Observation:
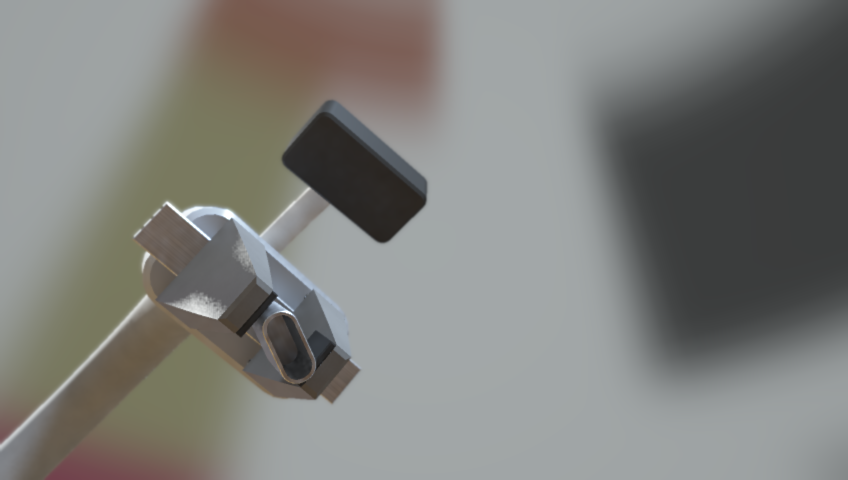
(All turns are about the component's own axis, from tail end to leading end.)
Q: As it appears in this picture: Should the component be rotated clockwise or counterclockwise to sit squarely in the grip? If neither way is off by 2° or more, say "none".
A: Counterclockwise
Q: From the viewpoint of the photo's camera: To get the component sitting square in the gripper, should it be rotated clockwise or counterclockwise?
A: Counterclockwise
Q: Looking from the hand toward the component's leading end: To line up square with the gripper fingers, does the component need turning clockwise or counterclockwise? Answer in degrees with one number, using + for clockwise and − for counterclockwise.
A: +24
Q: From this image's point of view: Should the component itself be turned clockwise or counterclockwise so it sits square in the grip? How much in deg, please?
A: 24° counterclockwise
